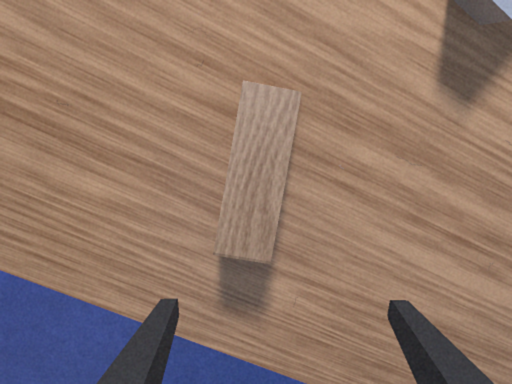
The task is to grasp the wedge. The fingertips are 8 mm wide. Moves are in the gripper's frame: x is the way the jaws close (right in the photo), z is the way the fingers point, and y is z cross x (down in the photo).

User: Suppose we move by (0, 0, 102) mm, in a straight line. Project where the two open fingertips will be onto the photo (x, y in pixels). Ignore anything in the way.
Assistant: (213, 196) and (328, 196)

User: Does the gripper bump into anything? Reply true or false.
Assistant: false
